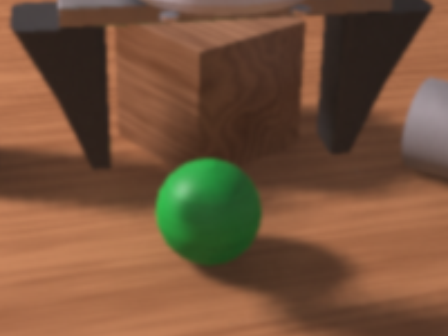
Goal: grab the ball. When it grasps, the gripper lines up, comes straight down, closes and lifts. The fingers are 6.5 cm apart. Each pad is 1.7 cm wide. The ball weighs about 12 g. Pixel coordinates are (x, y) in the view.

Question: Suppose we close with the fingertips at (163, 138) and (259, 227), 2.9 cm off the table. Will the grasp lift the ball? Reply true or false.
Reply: false
